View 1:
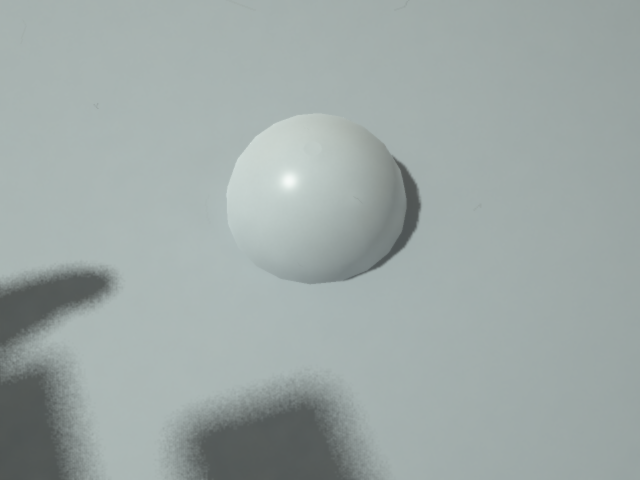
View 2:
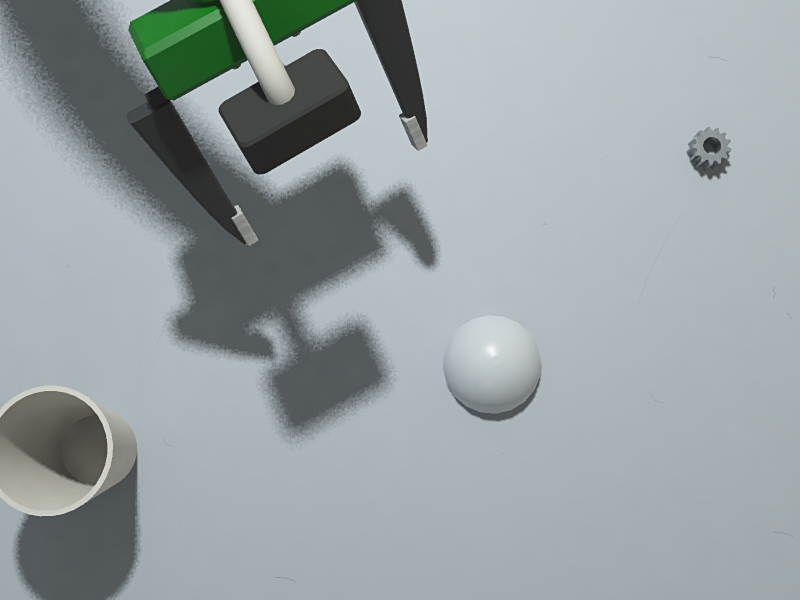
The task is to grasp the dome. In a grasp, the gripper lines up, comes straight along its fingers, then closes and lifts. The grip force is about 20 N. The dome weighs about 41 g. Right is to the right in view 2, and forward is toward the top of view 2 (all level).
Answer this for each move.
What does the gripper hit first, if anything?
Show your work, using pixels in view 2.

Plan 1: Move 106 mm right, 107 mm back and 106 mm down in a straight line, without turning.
Path of the gripper's tip: (335, 191) to (505, 389)
Height above the table: 99 mm to -7 mm
After 166 mm, a finger hits the table at (416, 407).
Answer: The table
